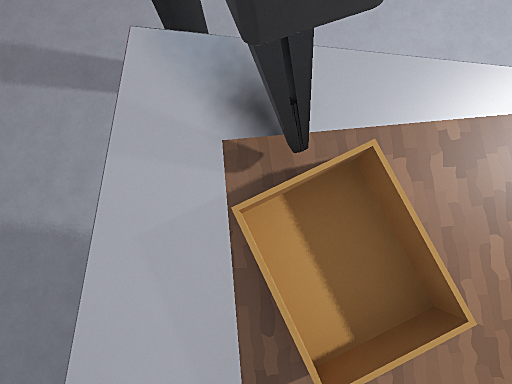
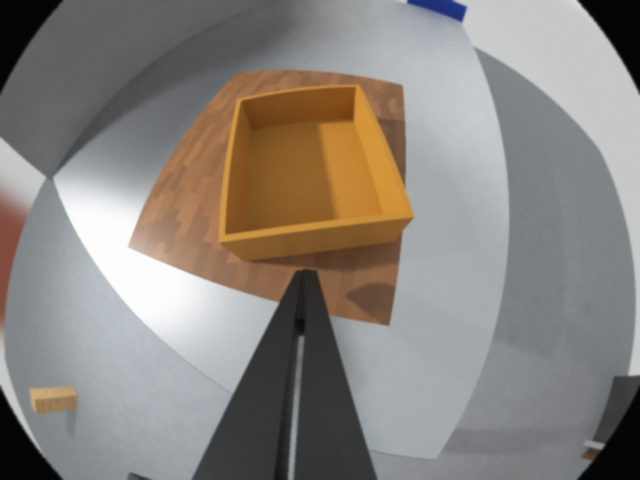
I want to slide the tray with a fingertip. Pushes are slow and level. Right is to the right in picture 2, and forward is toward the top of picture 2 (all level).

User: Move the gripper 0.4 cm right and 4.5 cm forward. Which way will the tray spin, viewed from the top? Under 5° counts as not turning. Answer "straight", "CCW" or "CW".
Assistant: straight

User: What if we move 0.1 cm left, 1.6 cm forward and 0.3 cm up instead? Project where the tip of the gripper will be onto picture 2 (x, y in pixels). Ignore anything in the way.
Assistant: (305, 251)
